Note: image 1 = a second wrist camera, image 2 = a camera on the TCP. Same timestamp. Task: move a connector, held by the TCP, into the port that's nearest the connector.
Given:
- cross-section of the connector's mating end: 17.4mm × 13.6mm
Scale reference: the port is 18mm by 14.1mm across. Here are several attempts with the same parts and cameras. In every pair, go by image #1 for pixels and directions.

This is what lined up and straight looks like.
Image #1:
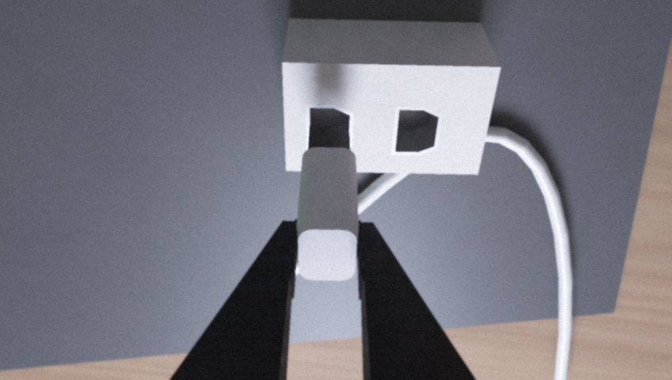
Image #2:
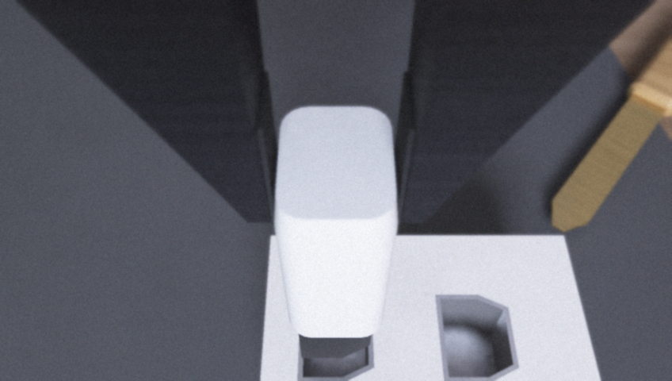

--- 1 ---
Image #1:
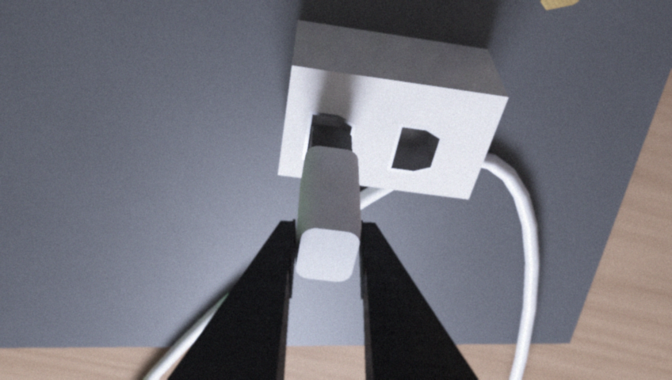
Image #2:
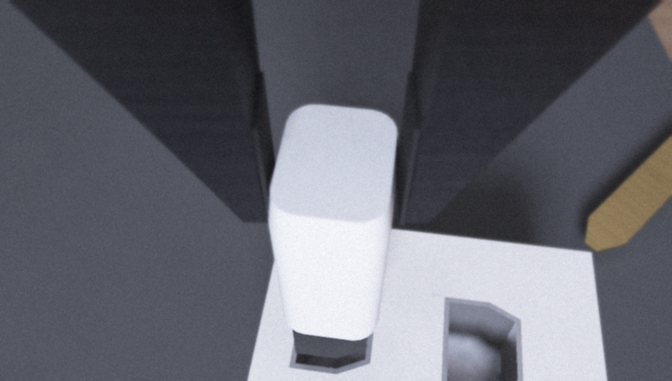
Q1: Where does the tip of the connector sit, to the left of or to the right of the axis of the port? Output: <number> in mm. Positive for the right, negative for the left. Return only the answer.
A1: +0.1
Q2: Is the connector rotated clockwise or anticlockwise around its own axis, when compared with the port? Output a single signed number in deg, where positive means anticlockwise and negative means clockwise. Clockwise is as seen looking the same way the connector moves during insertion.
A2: 0
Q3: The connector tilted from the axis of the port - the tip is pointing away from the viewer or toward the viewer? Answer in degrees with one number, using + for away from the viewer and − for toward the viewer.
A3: 0
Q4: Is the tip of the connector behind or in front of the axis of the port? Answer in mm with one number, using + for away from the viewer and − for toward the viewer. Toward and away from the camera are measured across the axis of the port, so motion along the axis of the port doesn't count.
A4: 0.0
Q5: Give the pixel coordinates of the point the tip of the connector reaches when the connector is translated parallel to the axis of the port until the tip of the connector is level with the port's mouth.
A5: (329, 138)
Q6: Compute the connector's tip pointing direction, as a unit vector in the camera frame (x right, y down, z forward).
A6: [0.00, -0.63, 0.78]
